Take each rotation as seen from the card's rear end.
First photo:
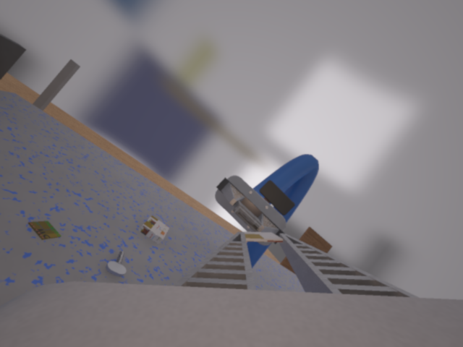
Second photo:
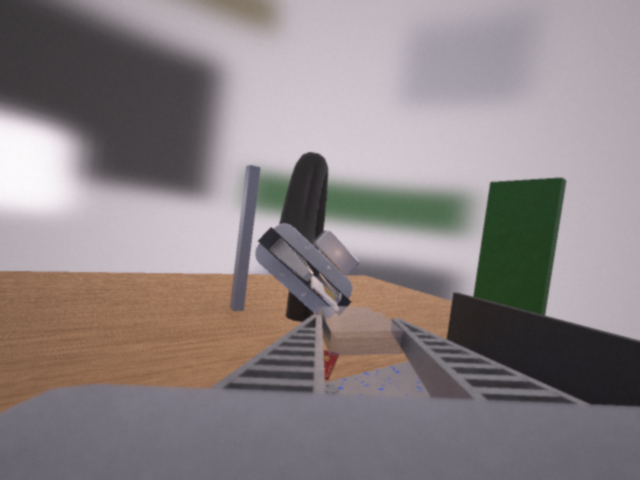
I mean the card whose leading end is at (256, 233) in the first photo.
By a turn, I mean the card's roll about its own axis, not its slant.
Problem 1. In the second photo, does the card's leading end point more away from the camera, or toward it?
toward
